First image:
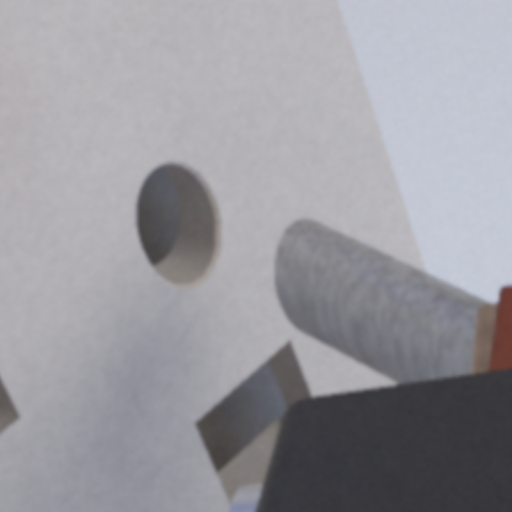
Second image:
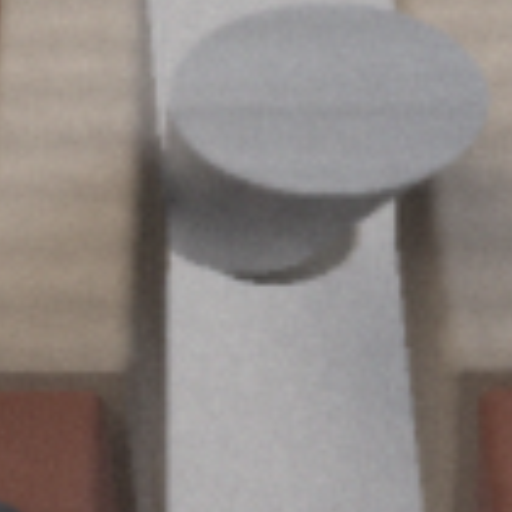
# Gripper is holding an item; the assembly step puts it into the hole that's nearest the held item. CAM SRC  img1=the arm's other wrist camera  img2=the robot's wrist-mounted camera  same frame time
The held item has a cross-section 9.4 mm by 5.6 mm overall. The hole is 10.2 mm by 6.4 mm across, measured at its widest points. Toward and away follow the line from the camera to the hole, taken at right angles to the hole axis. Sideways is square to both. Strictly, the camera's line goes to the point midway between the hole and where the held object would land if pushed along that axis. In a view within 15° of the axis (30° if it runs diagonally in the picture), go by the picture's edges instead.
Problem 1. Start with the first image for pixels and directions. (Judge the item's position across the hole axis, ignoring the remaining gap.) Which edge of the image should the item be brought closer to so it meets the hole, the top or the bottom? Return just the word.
bottom

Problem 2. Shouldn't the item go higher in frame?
No

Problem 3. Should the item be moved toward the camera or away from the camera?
away from the camera

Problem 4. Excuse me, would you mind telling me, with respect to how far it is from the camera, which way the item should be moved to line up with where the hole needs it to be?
Farther from the camera

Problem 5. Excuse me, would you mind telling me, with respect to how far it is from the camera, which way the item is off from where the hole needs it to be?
Too near the camera

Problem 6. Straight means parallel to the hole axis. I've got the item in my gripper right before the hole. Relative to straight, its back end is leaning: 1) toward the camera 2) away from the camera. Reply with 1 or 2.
2

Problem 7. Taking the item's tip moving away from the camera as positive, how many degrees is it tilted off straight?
-3.6°

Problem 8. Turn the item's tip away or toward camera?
away
